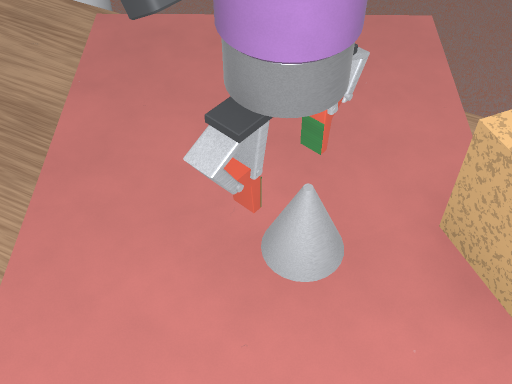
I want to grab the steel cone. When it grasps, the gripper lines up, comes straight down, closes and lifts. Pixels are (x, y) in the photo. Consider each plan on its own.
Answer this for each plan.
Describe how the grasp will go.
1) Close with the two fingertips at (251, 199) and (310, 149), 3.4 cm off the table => The fingers miss it, and close on air.
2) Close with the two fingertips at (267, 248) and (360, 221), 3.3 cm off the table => It slips out as the fingers close.
